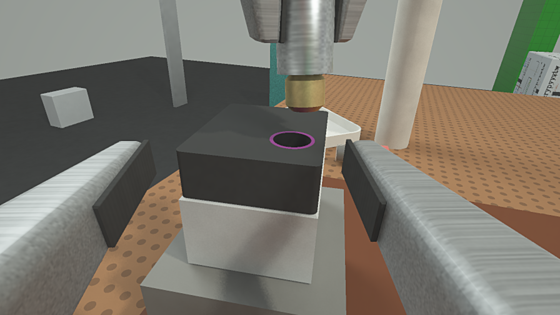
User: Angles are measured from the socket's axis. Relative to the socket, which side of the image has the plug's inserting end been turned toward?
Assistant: Right
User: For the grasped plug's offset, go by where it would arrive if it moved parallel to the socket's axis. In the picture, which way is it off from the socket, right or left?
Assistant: right
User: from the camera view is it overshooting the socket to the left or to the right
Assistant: to the right
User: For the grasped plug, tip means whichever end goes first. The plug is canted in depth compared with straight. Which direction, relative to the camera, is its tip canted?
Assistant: Toward the camera
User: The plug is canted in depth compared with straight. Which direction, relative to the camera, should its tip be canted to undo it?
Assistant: Away from the camera
